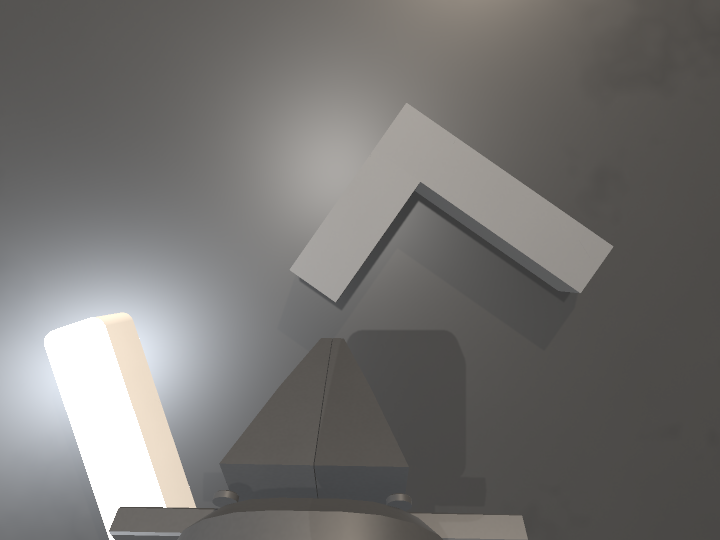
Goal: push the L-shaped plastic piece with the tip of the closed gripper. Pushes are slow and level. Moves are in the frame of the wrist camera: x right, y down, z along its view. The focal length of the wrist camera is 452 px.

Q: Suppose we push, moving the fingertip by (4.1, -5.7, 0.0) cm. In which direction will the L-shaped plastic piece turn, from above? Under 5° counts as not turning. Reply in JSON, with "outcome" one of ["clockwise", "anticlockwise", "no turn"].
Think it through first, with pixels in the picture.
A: The push goes from (333, 354) to (462, 174).
In the picture, it goes mostly up.
The center of mass is at (437, 211).
The push's line passes through the center of mass.
Pushing up, through the center of mass, slides it with almost no turn.
Answer: {"outcome": "no turn"}

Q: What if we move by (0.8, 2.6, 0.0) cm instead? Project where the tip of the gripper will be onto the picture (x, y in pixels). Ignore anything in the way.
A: (359, 437)

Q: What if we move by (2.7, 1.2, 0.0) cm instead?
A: (419, 391)

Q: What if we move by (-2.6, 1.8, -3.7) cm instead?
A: (212, 462)
